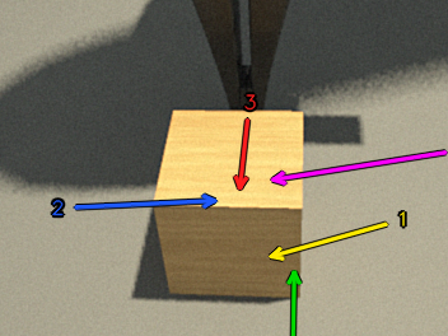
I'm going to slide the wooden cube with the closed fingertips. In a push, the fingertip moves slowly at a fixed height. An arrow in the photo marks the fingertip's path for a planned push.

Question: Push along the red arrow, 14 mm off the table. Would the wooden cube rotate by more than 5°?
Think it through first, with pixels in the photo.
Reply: The push goes from [247, 120] to [240, 187].
In the photo, it goes mostly down.
The center of mass is at [236, 203]. Projected to the push's height, it's at [236, 215].
The push's line passes through the center of mass.
Pushing down, through the center of mass, slides it with almost no turn.
Answer: No.
